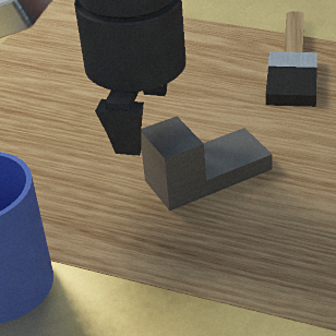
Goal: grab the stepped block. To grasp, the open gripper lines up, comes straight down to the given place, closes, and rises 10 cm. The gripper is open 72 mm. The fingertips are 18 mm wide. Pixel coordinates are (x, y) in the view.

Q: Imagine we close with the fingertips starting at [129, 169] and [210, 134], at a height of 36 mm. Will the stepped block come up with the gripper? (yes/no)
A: yes
